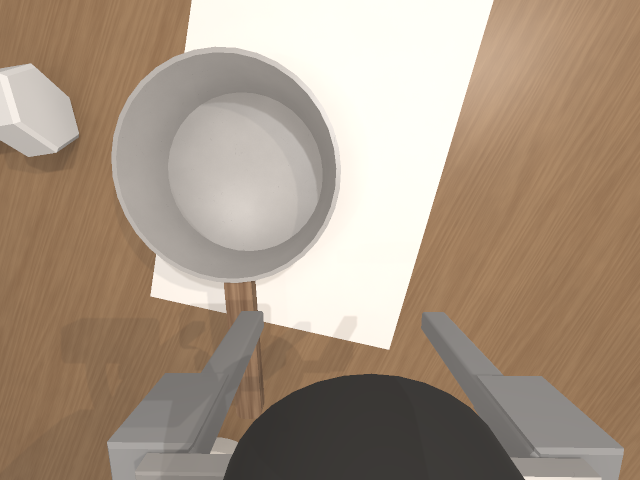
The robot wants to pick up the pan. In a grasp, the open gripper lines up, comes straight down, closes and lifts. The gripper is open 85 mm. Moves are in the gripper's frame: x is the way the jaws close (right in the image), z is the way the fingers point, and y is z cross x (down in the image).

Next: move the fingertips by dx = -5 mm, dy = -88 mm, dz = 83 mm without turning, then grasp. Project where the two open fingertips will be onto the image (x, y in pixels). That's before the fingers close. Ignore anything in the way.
(275, 163) and (387, 163)

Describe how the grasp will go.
It swings in the fingers, since they grip too far from its center of mass.

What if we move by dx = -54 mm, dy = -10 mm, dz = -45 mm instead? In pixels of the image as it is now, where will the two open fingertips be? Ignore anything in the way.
(103, 344) and (319, 346)

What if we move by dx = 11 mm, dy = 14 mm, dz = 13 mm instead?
(286, 332) and (430, 333)

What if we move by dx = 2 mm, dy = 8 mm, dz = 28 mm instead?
(275, 312) and (409, 313)

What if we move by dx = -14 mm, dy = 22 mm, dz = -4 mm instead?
(238, 360) and (394, 362)
